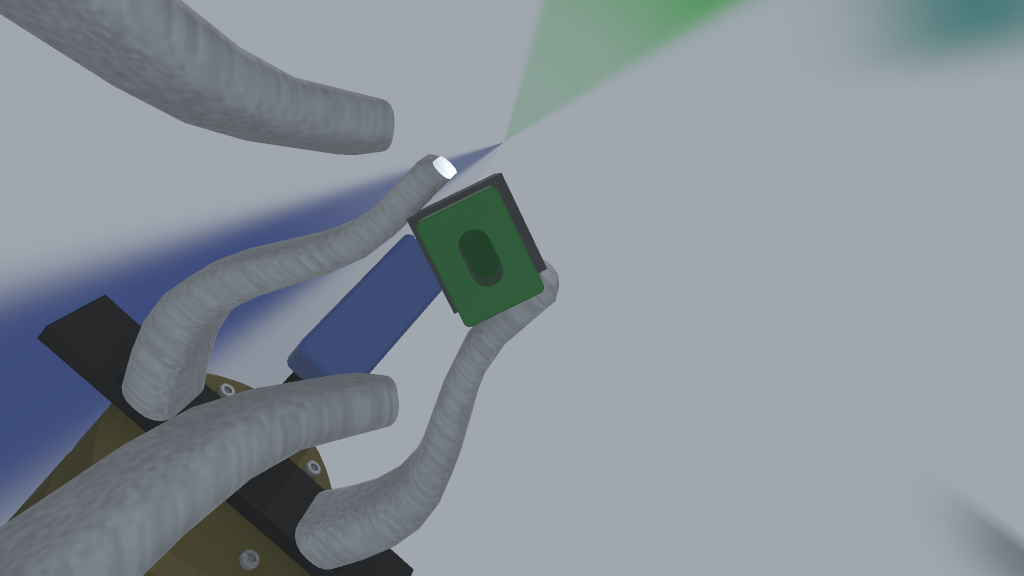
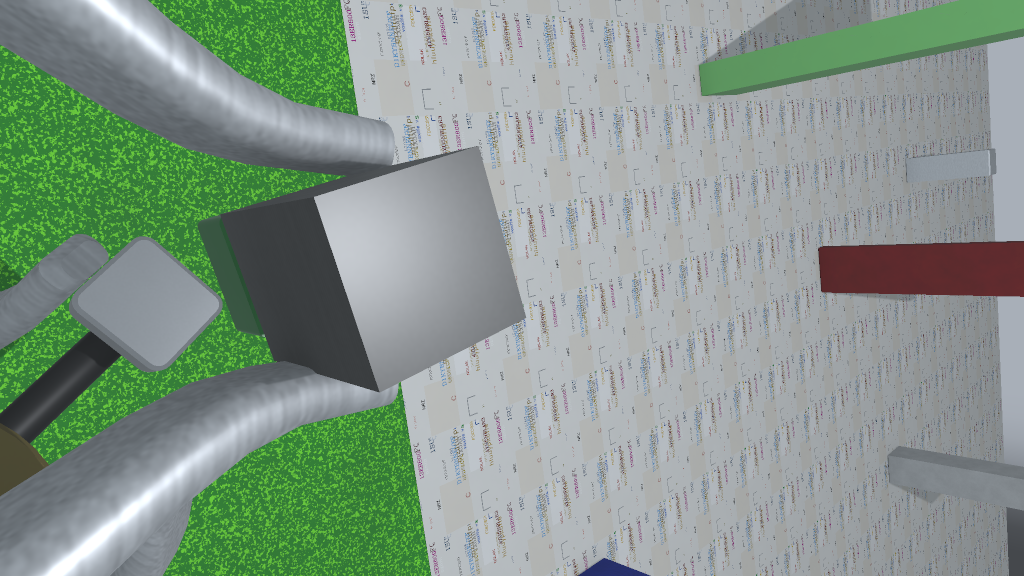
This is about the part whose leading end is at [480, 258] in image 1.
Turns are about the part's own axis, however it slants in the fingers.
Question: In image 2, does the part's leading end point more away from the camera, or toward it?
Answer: Away
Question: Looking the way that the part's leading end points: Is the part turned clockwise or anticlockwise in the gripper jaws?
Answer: Anticlockwise
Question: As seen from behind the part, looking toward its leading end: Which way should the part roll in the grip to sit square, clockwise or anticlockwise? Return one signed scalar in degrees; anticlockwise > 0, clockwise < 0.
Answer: -19
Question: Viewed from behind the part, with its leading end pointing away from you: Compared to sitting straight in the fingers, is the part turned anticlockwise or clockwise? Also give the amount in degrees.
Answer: 19° anticlockwise
